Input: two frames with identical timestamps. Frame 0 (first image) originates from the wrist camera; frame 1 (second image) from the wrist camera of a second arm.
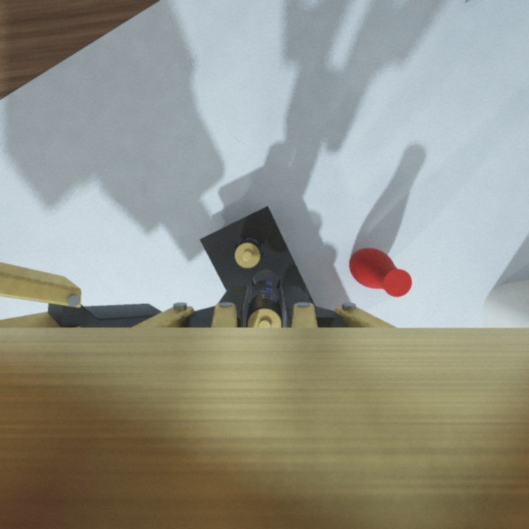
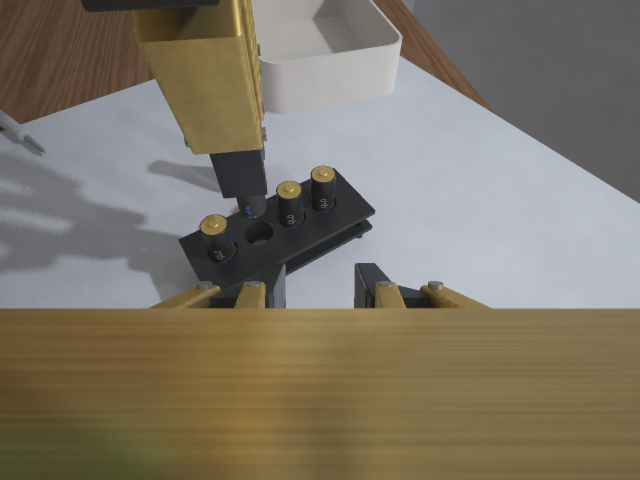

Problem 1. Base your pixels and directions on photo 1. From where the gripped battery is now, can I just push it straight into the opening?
Yes. It's lined up and straight, so slide it straight in.
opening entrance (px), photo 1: [265, 283]
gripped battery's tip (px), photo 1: [264, 293]
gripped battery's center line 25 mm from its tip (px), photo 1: [264, 306]
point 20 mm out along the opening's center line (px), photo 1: [266, 291]
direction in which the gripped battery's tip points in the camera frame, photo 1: [0.00, -0.16, 0.99]
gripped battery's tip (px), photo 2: [253, 208]
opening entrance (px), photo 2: [258, 233]
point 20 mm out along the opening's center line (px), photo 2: [253, 210]
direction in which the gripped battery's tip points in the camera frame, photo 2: [0.00, 0.59, 0.81]
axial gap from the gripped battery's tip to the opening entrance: 22.6 mm
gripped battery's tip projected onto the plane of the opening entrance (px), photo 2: [258, 234]
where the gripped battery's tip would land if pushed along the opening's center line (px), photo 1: [264, 283]
